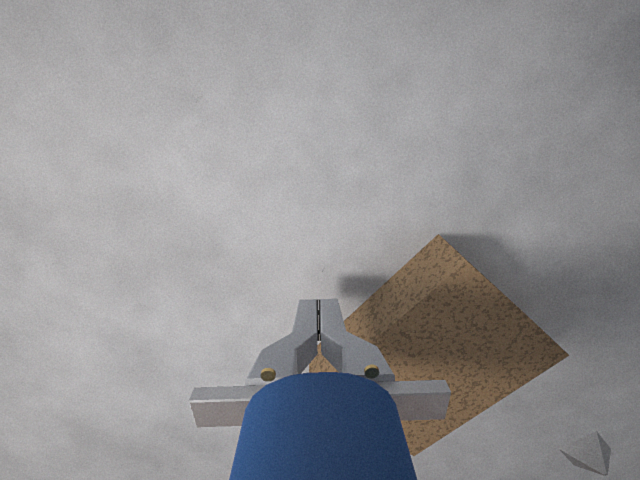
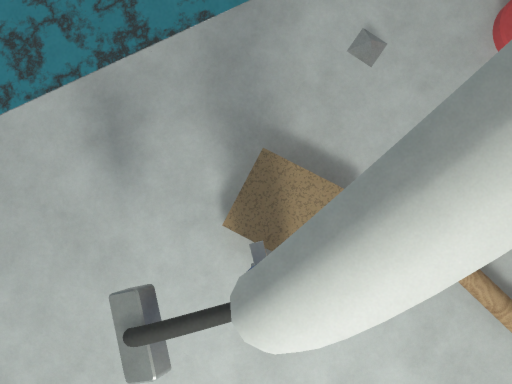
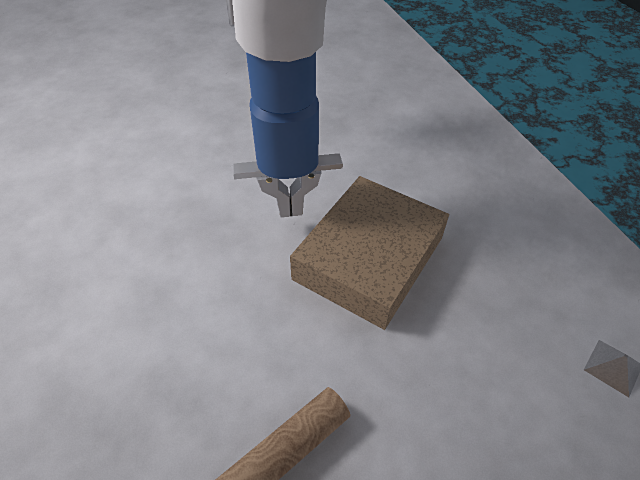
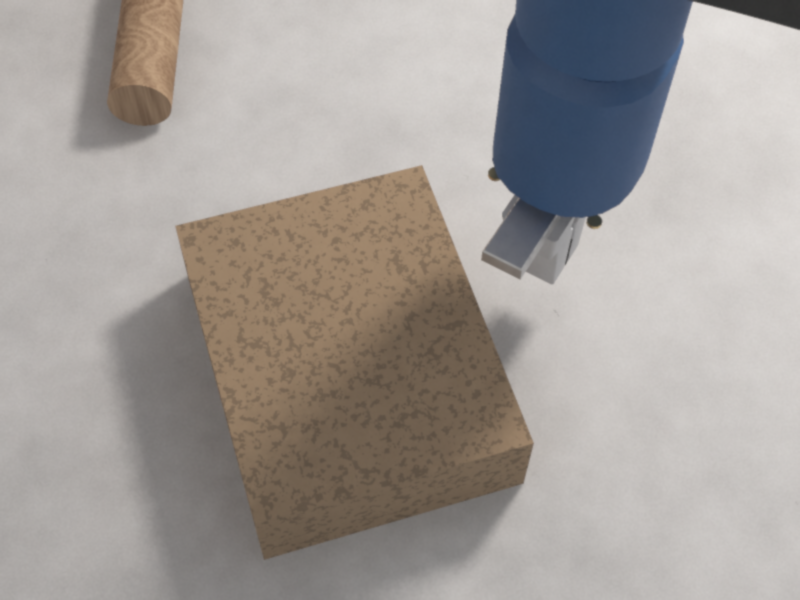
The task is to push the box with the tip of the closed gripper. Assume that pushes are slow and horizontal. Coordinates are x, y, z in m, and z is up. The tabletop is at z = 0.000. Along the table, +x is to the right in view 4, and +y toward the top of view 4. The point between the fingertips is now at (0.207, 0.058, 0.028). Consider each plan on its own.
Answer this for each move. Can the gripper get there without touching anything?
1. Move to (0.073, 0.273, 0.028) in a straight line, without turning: Yes
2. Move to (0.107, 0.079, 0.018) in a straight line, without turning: No
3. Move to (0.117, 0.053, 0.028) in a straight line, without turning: No
